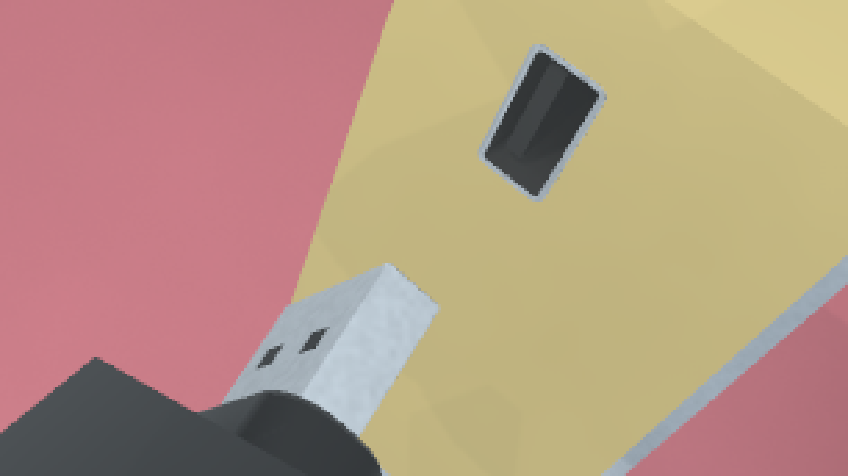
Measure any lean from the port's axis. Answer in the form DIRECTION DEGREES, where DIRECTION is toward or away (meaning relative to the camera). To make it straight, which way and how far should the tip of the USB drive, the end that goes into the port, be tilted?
toward 5.1
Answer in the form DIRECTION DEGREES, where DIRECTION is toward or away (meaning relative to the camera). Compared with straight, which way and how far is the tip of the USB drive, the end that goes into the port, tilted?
away 5.1
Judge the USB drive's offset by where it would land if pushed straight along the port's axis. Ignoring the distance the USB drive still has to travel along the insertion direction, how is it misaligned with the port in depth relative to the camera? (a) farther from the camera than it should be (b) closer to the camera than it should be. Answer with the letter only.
a
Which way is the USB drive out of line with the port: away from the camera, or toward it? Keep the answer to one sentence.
It is out of line away from the camera.
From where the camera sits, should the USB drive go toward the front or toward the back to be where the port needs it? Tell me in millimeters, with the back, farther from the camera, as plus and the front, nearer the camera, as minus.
-2.3 mm
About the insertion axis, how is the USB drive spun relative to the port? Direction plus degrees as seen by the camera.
CW 24.7°
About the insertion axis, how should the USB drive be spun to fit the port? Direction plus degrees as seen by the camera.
CCW 24.7°
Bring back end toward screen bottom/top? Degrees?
Toward screen top, 14.2°
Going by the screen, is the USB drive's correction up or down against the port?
The correction is up on the screen.
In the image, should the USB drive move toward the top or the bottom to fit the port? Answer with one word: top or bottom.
top
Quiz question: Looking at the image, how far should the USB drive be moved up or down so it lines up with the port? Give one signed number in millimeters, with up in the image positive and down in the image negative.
+1.3 mm
